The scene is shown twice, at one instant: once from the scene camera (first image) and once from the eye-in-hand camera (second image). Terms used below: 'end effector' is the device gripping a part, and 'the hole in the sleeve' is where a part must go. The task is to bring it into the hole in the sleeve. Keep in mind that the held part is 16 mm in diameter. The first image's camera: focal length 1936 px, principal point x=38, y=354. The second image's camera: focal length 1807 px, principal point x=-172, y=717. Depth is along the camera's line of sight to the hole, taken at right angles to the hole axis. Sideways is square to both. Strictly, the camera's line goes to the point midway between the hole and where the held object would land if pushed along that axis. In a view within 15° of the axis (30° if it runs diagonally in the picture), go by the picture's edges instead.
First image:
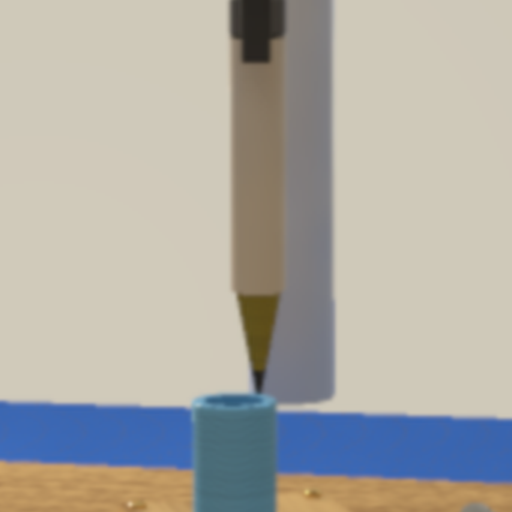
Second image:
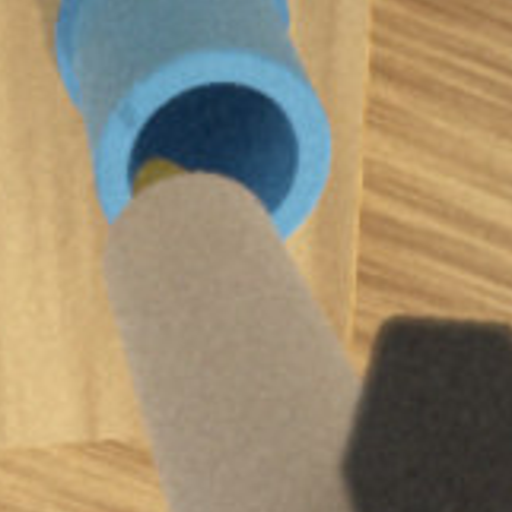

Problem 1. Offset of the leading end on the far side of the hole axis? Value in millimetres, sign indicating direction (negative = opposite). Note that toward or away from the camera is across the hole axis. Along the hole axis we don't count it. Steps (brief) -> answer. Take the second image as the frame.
The second image: leading end at x=148, y=160, hole at x=212, y=166
The first image: leading end at x=258, y=393, hole at x=234, y=400
Let g be the gap along the axis, d the offset away from the second image's camera, and s the offset to the right in the second image
s ≈ -6.3 mm
In the second image it looks -2.9 mm out along the axis: 0.4 g + 0.92 d + 0.03 s = -2.9
In the first image it looks 1.8 mm out along the axis: 0.98 g + 0.16 d - 0.09 s = 1.8
Solving: g = 1.9 mm, d = -3.8 mm
Answer: -3.8
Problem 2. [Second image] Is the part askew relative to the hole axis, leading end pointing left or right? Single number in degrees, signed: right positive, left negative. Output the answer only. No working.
-3
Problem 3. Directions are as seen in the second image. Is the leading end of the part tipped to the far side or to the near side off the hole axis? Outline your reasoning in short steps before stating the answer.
If it were straight, the part would be seen about 23° from end-on
It's seen about 17° from end-on
Its back end leans 23 - 17 = 6° to the near side, so its leading end points to the far side
Answer: far side
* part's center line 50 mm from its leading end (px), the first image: x=258, y=229
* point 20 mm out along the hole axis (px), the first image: x=233, y=334
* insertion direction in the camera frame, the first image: [0.03, 0.99, 0.16]
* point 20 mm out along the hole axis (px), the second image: x=237, y=243
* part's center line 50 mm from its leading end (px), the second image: x=217, y=327
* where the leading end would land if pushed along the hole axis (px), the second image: x=147, y=154
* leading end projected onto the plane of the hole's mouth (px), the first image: x=258, y=400
